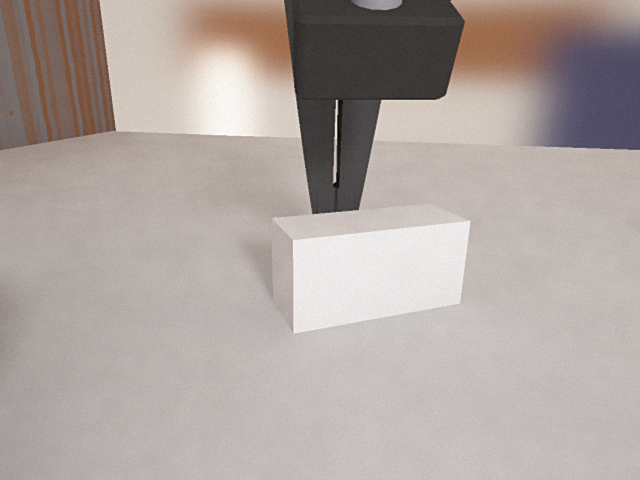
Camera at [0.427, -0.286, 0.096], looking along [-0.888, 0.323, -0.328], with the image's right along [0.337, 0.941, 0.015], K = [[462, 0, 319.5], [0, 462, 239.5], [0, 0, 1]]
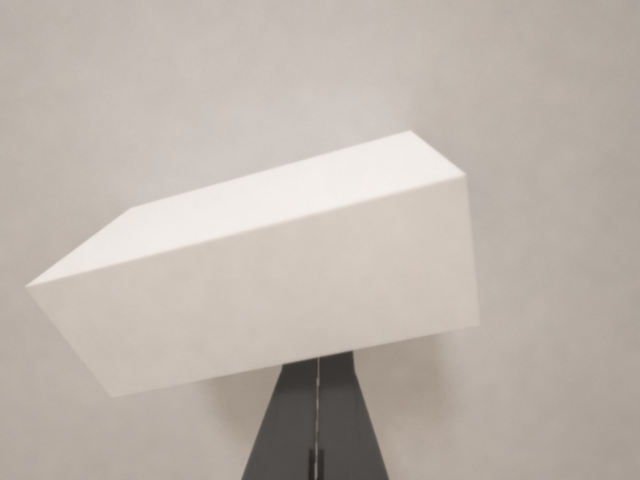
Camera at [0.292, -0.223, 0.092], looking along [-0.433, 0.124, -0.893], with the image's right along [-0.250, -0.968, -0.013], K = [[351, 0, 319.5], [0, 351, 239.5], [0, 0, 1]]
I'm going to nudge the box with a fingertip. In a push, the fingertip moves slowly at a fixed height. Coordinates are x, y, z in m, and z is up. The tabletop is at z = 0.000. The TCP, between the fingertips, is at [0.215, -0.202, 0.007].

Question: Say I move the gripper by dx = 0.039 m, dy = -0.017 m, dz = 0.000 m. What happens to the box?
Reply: It slides, and turns counterclockwise by about 20° (seen from above).

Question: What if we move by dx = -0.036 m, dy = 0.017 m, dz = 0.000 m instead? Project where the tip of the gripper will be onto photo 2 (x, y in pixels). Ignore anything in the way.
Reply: [299, 424]

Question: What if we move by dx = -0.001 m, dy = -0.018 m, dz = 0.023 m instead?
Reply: [385, 399]
